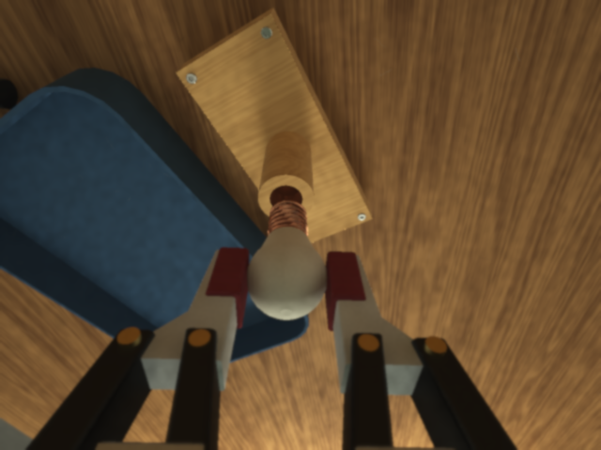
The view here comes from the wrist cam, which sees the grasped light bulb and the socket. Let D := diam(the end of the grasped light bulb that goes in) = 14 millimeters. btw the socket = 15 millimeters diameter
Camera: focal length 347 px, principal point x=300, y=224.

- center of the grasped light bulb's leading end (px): x=288, y=213
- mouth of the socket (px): x=286, y=199
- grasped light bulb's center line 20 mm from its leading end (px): x=287, y=254
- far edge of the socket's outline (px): x=285, y=212
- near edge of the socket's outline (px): x=286, y=185
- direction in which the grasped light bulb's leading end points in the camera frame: [-0.01, -0.69, 0.72]
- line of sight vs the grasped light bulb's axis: 42°
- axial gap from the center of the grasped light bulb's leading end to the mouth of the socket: 28 mm
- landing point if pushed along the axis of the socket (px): x=289, y=175
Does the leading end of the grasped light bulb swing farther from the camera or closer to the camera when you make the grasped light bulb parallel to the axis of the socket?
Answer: farther
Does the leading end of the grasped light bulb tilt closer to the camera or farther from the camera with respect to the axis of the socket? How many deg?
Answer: 5° closer
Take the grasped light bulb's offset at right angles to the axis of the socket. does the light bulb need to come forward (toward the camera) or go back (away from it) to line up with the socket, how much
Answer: back, 13 mm
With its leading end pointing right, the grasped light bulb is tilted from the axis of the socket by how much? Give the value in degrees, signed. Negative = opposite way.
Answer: -1
